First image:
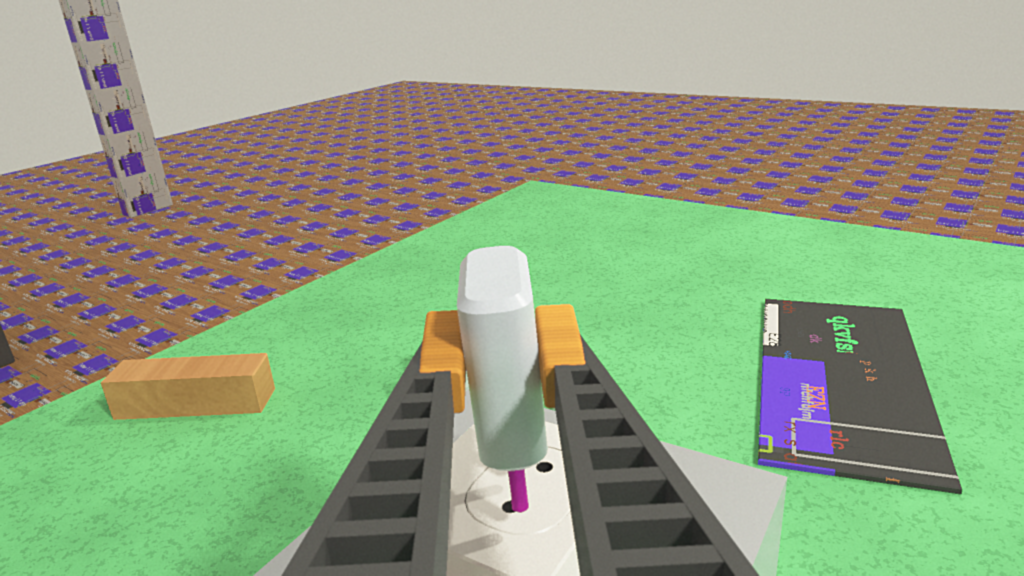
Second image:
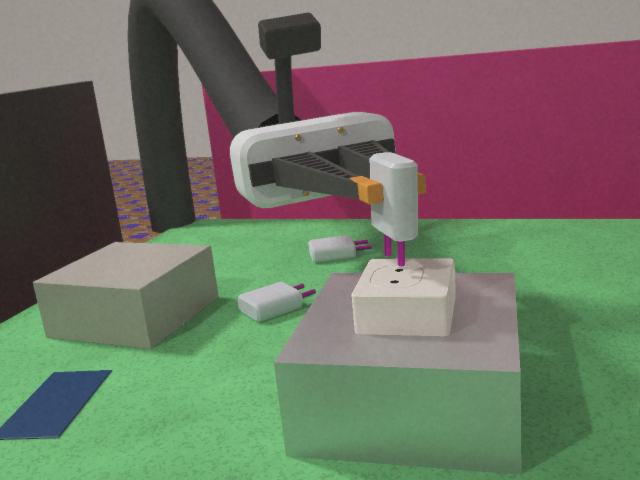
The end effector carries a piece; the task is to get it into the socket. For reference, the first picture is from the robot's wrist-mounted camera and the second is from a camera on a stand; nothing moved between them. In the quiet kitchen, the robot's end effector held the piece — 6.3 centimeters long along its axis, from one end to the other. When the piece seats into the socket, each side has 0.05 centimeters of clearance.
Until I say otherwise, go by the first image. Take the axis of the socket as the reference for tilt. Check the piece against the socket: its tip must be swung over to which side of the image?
Left
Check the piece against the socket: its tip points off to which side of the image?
Right
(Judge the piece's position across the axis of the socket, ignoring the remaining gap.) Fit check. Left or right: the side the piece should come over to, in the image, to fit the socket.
Right
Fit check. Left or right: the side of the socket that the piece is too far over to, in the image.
Left
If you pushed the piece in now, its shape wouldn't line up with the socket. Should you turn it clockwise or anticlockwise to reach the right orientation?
Turn it clockwise.
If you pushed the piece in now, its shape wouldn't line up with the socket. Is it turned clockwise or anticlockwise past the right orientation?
It's turned anticlockwise past it.
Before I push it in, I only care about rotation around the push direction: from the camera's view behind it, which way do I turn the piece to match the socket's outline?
Clockwise
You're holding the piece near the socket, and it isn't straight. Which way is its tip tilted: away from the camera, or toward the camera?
toward
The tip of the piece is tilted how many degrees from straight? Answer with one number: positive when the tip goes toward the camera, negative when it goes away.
+2°
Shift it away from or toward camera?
Away
